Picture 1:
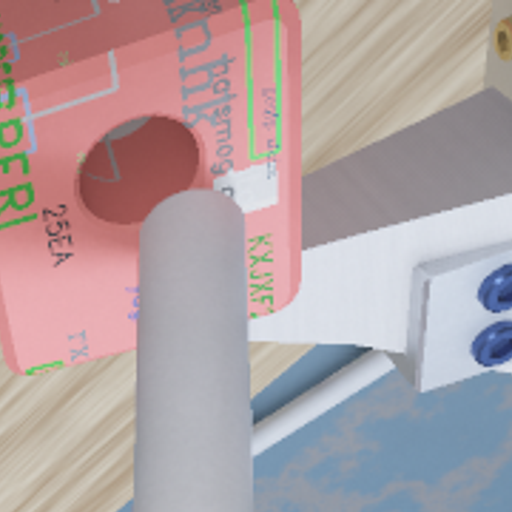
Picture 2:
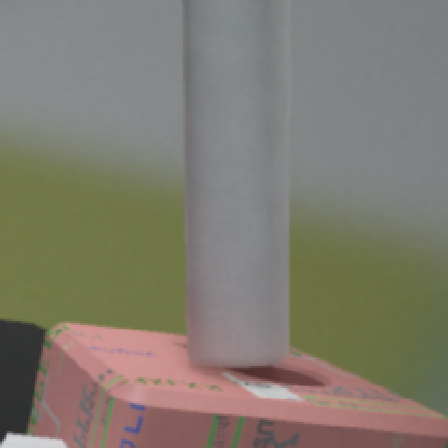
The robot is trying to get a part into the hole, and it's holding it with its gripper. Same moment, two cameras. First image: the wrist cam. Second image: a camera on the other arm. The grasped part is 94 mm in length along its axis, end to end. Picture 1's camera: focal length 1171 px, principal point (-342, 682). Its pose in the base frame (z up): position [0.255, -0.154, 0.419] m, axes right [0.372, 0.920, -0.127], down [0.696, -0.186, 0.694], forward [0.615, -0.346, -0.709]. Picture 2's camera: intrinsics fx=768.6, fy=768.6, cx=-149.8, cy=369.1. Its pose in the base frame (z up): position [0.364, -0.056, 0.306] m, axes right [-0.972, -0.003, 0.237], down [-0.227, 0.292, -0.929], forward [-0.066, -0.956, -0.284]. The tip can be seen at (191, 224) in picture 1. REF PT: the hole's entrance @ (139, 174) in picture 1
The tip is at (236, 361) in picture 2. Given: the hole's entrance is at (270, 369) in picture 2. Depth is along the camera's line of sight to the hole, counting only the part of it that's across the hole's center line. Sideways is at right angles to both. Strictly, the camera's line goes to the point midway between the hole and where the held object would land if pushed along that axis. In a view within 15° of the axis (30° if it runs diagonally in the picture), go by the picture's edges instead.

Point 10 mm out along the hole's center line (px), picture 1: (155, 228)
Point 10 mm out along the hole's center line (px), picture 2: (293, 284)
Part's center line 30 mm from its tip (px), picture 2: (235, 78)
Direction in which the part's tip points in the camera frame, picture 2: [0.06, 0.99, 0.10]
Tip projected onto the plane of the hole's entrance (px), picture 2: (233, 374)
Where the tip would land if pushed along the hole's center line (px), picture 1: (188, 216)
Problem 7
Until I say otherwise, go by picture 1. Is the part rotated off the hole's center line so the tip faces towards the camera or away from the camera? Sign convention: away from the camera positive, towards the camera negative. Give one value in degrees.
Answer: -8
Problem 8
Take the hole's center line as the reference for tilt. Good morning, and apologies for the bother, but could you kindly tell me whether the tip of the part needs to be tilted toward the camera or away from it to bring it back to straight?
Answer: Away
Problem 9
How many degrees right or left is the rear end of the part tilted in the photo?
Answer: 12° left.
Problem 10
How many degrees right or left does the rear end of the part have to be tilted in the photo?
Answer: 12° right.
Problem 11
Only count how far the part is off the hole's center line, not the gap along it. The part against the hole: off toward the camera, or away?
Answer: away
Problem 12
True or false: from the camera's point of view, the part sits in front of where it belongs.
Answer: False
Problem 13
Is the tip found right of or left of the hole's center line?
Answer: Right
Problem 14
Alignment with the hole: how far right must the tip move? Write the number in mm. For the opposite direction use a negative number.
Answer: -3.1
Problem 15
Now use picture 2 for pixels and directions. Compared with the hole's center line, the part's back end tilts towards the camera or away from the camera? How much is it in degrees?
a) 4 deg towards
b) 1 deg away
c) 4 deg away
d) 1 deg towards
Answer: c
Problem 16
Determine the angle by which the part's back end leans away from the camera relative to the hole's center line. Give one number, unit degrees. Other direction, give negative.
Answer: 4
